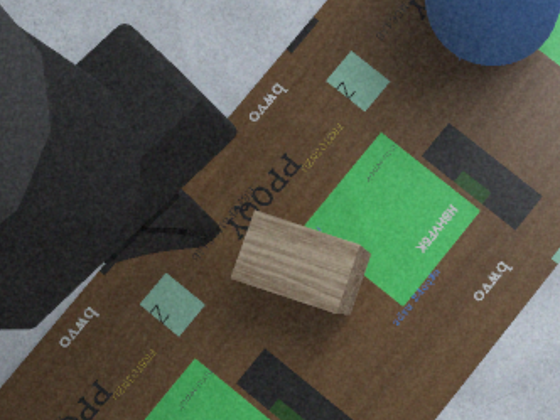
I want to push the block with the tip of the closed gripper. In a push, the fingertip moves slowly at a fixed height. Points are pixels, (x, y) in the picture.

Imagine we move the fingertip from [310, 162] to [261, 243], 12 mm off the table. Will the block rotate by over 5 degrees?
Yes
